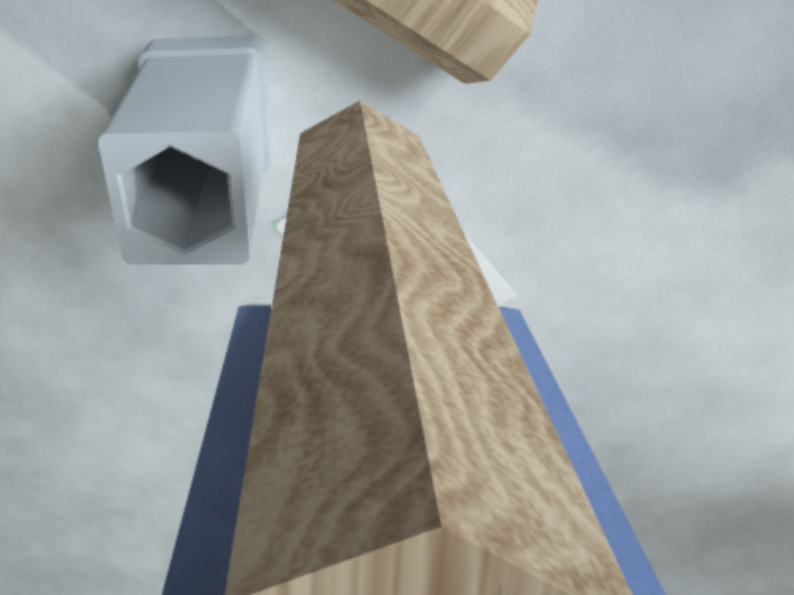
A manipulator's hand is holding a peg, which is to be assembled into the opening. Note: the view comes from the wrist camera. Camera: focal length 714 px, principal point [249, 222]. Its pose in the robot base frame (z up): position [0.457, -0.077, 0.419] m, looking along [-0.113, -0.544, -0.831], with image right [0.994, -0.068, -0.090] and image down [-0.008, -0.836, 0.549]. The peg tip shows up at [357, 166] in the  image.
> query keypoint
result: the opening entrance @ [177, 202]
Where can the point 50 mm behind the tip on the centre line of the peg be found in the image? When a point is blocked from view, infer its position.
[366, 244]
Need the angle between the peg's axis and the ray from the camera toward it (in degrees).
17°
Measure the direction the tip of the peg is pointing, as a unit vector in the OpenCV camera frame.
[0.11, -0.36, 0.93]
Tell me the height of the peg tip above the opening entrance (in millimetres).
6.2 mm
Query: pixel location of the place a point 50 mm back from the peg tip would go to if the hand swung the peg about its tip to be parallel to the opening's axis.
[366, 294]
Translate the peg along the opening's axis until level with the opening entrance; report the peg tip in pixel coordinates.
[356, 154]
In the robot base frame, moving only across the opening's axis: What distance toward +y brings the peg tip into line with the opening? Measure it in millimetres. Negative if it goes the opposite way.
-13.7
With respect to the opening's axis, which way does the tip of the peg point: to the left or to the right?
right
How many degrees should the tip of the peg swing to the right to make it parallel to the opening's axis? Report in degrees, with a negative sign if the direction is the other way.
-2
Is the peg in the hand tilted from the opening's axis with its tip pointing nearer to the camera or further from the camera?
further
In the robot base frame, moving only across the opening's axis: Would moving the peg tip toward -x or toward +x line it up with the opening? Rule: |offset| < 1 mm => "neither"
-x
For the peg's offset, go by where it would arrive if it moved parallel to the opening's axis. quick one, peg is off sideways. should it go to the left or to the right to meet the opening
to the left
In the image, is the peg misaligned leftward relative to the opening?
No
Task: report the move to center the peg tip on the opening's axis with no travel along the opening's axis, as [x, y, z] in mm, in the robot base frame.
[-48.2, -13.7, 0.0]
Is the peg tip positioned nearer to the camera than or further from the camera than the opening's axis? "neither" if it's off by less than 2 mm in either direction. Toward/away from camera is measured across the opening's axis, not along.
nearer
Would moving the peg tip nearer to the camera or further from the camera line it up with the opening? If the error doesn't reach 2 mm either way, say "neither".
further
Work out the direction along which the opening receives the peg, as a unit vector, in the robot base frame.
[0.00, 0.00, -1.00]
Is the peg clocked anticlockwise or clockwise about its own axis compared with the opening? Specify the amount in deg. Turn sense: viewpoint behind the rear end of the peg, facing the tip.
clockwise, 2°
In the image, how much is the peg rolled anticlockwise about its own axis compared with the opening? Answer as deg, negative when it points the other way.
-2
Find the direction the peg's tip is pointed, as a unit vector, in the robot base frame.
[0.00, -0.21, -0.98]
